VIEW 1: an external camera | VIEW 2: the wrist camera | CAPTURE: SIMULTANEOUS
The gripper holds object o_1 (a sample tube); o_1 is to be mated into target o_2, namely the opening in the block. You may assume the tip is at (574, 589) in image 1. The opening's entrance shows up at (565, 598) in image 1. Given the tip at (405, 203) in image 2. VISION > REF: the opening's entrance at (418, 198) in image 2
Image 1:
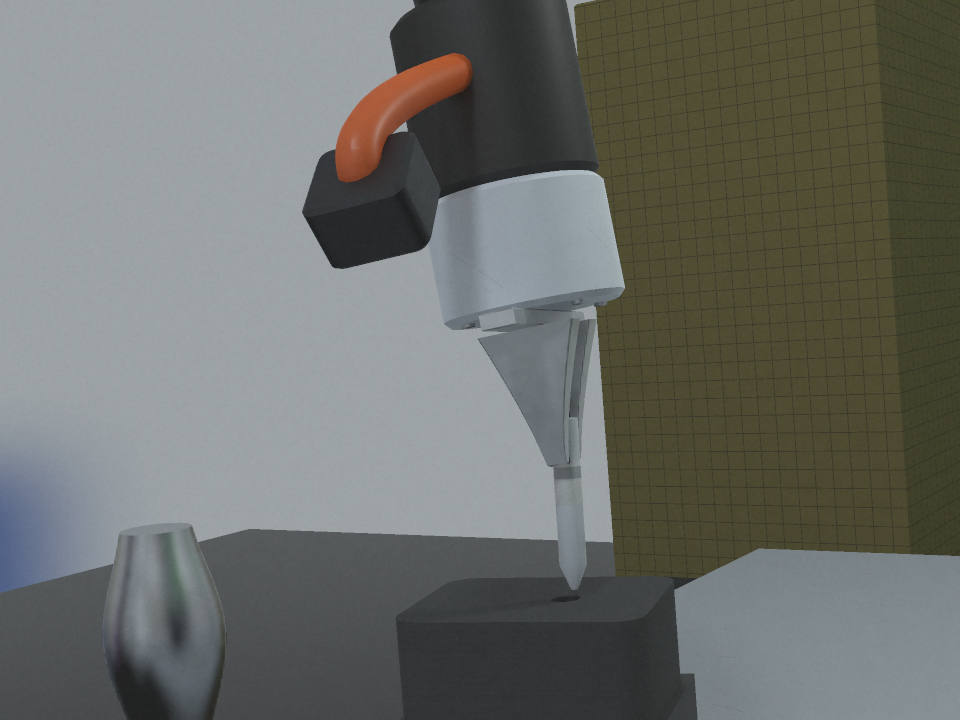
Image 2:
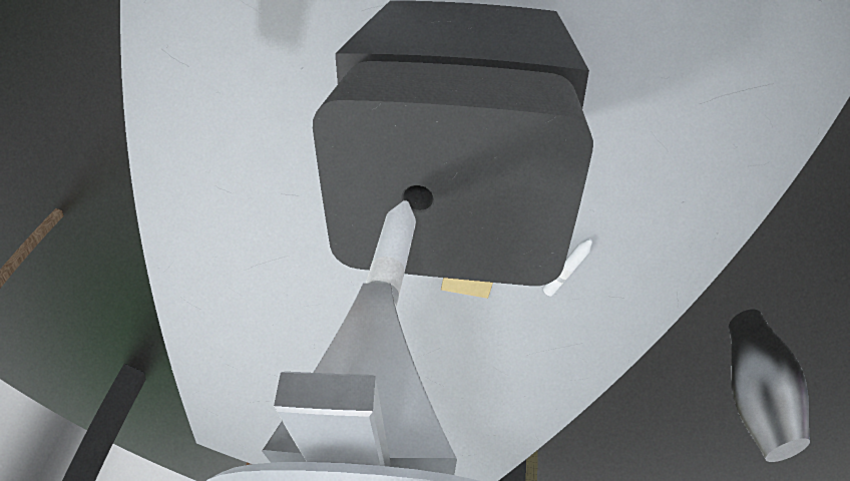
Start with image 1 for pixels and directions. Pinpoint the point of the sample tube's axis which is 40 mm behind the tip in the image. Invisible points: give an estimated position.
(567, 481)
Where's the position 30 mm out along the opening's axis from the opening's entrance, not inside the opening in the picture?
(559, 518)
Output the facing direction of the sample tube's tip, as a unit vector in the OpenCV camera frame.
[0.06, 1.00, 0.00]
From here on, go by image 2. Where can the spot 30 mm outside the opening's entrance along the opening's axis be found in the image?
(403, 255)
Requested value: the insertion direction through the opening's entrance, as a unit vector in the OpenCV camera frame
[0.13, -0.64, 0.76]
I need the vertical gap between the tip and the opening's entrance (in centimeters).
0.34 cm
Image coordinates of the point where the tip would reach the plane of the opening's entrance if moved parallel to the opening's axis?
(407, 198)
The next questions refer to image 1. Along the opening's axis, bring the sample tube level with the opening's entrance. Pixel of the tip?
(575, 598)
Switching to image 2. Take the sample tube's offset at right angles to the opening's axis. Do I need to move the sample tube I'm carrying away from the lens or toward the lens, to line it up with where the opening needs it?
I need to move it toward the lens.
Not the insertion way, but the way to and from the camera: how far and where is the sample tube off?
0.9 mm too far from the camera
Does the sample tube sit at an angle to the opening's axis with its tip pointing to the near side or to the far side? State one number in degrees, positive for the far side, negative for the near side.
-2
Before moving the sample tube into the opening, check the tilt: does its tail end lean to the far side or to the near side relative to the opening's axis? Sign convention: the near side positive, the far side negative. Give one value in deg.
-2
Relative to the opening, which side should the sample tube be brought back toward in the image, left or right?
Right
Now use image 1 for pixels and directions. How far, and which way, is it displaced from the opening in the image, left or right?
3.8 mm right
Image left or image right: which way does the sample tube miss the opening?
Image right
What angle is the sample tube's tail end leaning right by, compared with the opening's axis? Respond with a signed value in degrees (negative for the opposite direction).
1
